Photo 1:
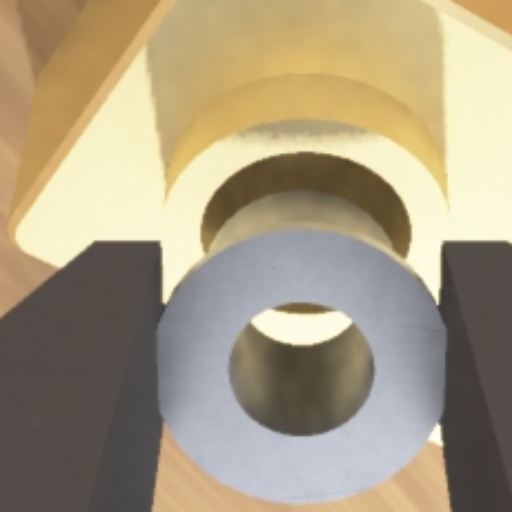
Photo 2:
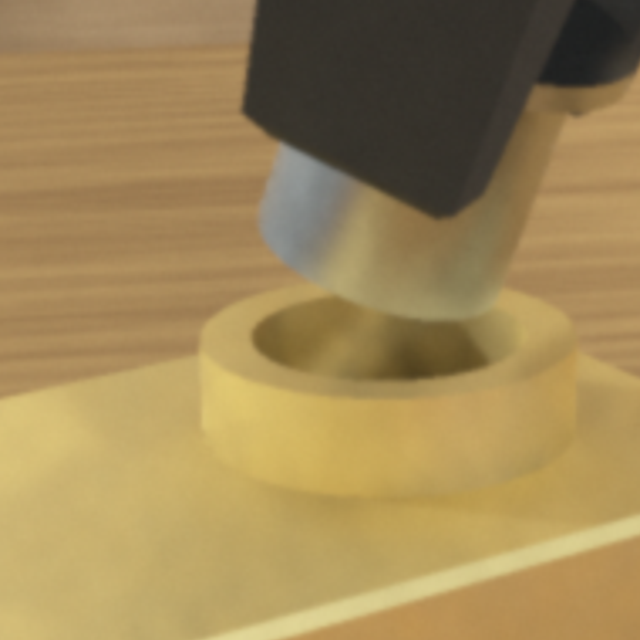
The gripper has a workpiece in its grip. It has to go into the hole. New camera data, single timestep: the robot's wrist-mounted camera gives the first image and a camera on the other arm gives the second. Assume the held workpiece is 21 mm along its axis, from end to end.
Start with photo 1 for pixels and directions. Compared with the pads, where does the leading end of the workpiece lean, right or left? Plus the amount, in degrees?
0°
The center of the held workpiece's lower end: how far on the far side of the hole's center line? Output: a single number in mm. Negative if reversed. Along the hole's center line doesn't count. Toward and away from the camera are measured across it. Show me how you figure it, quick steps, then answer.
Photo 1: leading end at (301, 284), hole at (305, 236)
Photo 2: leading end at (379, 252), hole at (388, 334)
Let g be the gap along the axis, d the offset away from photo 1's camera, and s the offset to the right in photo 1
s ≈ -0.4 mm
In photo 1 it looks 4.8 mm out along the axis: 0.64 g + 0.77 d = 4.8
In photo 2 it looks 6.3 mm out along the axis: 0.95 g + 0.13 d - 0.3 s = 6.3
Solving: g = 6.4 mm, d = 0.9 mm
So: 0.9
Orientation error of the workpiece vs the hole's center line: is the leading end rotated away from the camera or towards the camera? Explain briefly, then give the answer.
If it were straight, the workpiece would be seen about 41° from end-on
It's seen about 21° from end-on
Its rear end leans 41 - 21 = 20° towards the camera, so its leading end points away from the camera
So: away
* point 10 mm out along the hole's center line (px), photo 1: (305, 301)
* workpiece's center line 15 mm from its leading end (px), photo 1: (301, 342)
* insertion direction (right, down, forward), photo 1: [0.01, -0.66, 0.75]
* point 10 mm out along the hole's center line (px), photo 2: (387, 209)
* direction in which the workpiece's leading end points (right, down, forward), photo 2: [-0.31, 0.81, 0.51]
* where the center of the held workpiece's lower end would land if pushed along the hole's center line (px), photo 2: (380, 331)
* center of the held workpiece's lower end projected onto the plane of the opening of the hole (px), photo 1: (302, 242)
